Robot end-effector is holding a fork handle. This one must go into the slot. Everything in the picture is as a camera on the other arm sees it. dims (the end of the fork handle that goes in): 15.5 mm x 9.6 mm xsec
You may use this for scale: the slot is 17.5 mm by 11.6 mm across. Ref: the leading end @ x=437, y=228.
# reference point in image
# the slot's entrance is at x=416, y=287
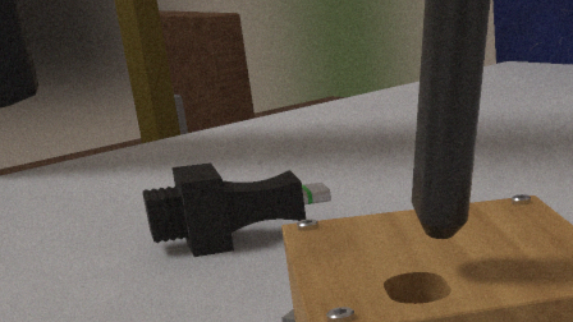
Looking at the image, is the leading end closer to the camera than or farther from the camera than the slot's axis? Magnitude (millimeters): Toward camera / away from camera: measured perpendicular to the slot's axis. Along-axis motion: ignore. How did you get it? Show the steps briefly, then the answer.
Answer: Leading end at x=437, y=228, slot at x=416, y=287
Gap along the axis ≈ 9.0 mm
Pushed straight in, it lands at x=441, y=271
Its miss has a component of 13.7 px farther from the camera
Scale that way ≈ 1.74 px/mm
Offset = 13.7 / 1.74 = 7.9 mm
Final answer: 7.9 mm farther
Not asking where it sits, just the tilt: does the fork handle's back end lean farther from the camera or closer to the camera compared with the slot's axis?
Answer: closer
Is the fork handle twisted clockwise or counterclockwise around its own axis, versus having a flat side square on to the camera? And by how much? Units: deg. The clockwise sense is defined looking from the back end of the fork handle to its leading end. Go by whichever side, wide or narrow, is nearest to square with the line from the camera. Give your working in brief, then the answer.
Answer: Across its leading end, its midline runs from x=423, y=228 to x=452, y=227
Square to the camera, that would run from x=422, y=226 to x=452, y=229
So it's rolled about 14° counterclockwise
Final answer: 14 deg counterclockwise
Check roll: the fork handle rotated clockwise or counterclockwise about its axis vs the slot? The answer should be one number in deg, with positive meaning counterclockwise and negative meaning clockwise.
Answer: -1
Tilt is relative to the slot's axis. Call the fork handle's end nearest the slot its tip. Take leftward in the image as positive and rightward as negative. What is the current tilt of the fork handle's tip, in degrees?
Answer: 8°
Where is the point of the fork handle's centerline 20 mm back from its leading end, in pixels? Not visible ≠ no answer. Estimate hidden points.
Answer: x=446, y=130
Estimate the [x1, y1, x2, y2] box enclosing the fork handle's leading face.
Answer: [421, 217, 454, 239]
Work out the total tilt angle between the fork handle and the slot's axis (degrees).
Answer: 13
